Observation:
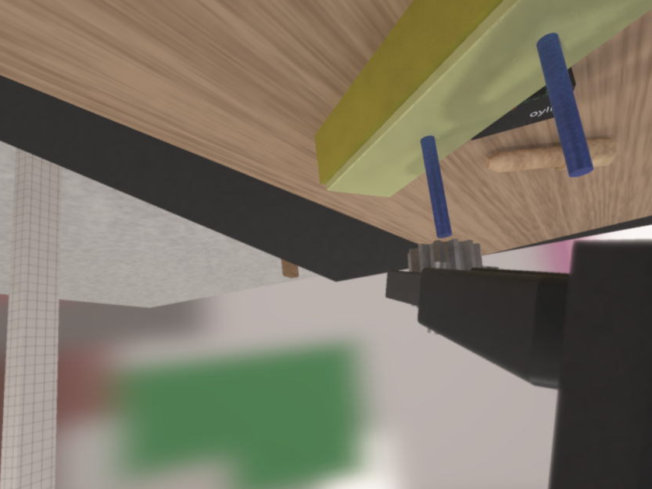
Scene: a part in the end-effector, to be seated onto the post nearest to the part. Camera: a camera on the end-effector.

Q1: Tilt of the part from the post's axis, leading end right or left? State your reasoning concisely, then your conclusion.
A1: Leading end at [443, 250]
10 mm back along its center line: [445, 274]
If it were straight, that would be at [447, 274]
The difference has a component of 1.9 px left
At about 2.59 px/mm, that's 1.9 / 2.59 = 0.7 mm
Its tail end leans asin(0.7 / 10) = 4° that way, so its leading end points right
Answer: Right
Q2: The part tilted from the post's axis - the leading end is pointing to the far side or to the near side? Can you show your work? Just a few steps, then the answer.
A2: If it were straight, the part would be seen about 77° from end-on
It's seen about 74° from end-on
Its tail end leans 77 - 74 = 3° to the near side, so its leading end points to the far side
Answer: Far side
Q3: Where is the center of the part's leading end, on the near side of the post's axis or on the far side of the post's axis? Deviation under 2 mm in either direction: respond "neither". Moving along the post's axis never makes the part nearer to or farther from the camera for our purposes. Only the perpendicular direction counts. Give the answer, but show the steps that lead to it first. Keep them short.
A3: Leading end at [443, 250], post at [444, 235]
Gap along the axis ≈ 5.8 mm
Pushed straight on, it lands at [440, 236]
Its miss has a component of 0.1 px to the far side
Scale that way ≈ 0.63 px/mm
Offset = 0.1 / 0.63 = 0.2 mm
Answer: neither
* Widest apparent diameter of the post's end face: 15 px
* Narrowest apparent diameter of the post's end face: 4 px
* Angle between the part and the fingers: 73°
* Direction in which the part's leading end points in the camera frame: [-0.03, -0.97, 0.23]
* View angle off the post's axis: 75°
